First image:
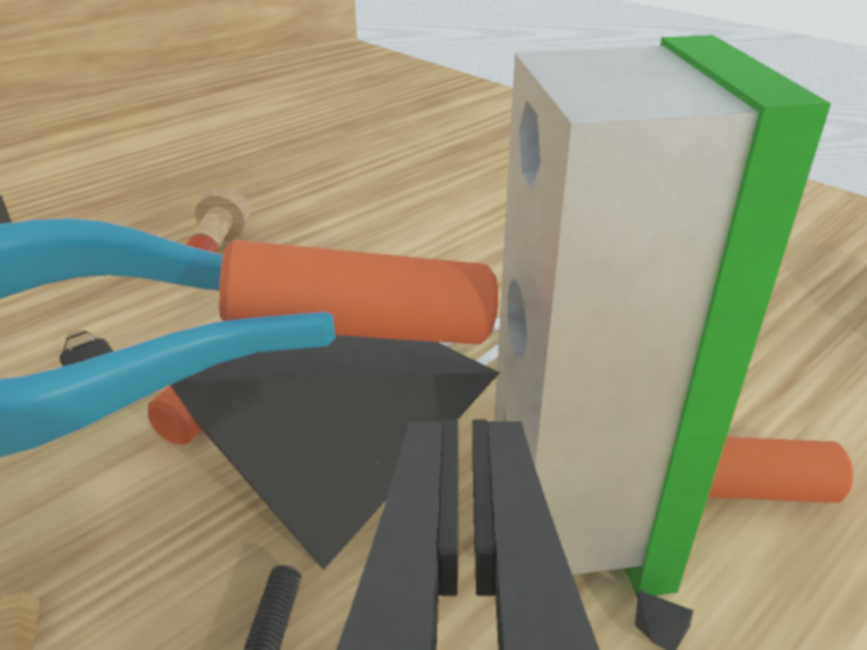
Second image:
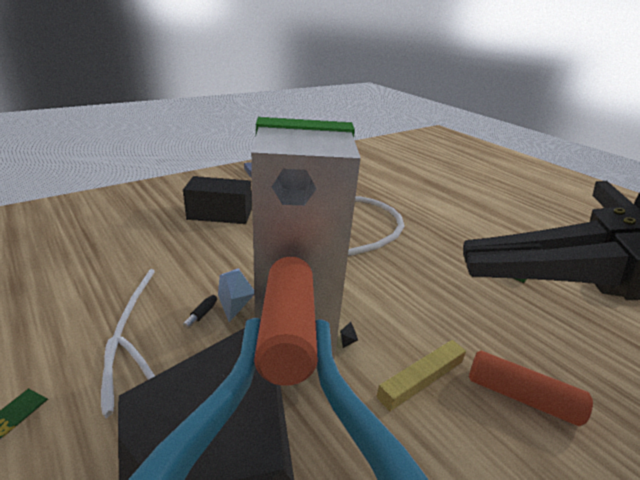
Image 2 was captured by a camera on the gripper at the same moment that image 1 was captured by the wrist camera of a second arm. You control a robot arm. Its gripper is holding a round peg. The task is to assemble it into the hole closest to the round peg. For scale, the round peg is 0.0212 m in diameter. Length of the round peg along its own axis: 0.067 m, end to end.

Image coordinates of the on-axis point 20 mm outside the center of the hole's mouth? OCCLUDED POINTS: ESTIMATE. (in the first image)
(441, 326)
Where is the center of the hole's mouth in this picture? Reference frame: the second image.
(290, 274)
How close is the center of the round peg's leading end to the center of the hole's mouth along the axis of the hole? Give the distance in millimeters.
7.7 mm
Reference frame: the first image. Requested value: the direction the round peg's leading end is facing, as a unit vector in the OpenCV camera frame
[0.98, 0.07, 0.20]
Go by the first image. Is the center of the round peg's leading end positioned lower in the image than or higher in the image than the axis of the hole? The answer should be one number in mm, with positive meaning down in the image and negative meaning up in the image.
-4.7
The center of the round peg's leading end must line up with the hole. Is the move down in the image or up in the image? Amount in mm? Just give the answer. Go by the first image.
Down, 4.7 mm
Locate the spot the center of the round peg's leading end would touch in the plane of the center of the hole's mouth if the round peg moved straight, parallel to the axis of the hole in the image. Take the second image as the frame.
(291, 265)
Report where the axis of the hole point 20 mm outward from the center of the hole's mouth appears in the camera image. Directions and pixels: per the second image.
(289, 300)
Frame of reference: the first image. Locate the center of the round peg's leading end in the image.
(488, 304)
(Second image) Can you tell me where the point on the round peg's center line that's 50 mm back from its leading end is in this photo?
(287, 334)
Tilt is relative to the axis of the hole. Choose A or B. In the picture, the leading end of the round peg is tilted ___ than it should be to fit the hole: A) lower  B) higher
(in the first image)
A
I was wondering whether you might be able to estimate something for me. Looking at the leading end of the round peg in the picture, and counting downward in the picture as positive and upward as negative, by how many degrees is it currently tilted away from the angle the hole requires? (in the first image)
+9°
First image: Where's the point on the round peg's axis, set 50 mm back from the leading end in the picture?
(293, 288)
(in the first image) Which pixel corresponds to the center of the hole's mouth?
(516, 320)
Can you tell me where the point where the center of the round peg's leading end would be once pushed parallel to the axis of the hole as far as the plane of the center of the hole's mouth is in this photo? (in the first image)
(517, 302)
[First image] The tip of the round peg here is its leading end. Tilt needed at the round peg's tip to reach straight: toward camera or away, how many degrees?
Toward, 6°
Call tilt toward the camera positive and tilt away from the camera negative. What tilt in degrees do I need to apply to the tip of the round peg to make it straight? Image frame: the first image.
+6°
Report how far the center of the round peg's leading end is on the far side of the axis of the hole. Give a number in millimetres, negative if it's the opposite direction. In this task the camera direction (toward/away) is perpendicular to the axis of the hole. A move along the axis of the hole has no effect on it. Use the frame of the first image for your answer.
-3.4
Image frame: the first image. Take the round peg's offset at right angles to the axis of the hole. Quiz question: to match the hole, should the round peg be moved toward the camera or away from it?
Away from it
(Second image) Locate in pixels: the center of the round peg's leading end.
(290, 274)
